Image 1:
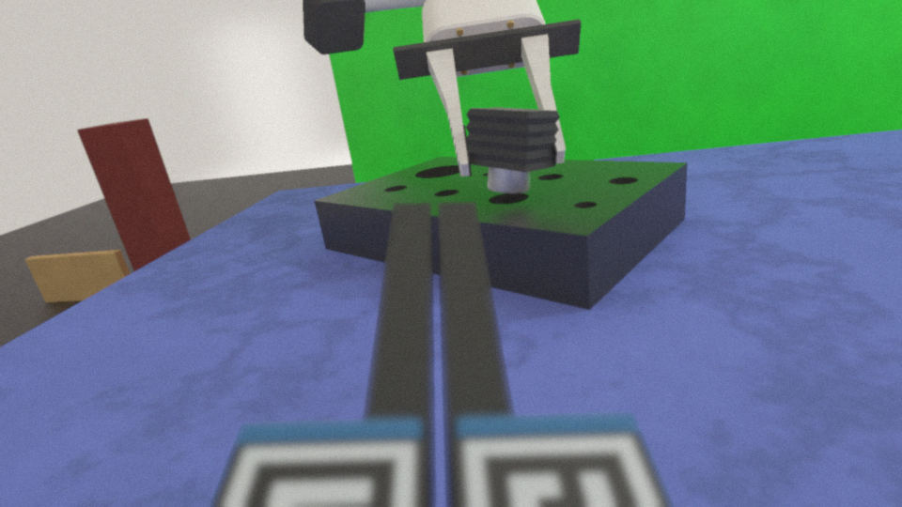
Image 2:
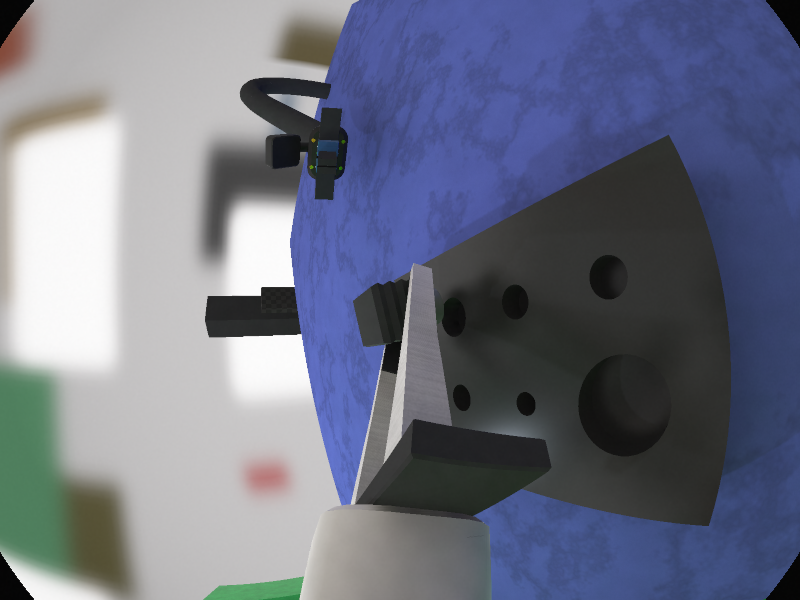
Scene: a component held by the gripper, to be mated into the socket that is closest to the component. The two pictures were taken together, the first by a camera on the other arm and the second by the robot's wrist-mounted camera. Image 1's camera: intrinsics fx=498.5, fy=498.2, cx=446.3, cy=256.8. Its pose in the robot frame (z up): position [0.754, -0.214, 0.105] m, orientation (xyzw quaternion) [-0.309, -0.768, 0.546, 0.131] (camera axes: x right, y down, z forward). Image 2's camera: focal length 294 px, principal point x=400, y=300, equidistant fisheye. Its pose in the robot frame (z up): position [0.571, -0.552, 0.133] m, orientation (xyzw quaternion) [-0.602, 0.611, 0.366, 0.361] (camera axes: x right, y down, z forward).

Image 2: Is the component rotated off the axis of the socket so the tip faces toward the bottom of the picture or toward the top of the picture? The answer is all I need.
Up

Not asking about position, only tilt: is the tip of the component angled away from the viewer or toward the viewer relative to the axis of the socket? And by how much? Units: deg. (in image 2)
Toward, 4°

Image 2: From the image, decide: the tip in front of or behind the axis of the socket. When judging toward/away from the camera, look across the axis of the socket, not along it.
Behind

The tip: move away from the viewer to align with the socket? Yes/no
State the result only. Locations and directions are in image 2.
No

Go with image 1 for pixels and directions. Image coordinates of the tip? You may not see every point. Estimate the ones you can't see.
x=508, y=189

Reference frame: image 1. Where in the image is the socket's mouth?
x=508, y=198

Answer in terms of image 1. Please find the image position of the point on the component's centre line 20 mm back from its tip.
x=510, y=152

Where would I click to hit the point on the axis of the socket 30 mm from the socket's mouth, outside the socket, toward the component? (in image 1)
x=503, y=146

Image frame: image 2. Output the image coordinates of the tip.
x=433, y=305

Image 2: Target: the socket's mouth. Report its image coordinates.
x=452, y=317

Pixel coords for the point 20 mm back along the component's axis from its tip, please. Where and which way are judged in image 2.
x=403, y=311

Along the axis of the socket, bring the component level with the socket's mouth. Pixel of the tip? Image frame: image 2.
x=444, y=305

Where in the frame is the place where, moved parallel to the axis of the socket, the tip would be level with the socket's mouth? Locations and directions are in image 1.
x=509, y=203

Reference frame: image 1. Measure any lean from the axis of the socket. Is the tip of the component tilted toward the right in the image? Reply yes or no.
no

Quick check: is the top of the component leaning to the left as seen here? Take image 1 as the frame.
No.
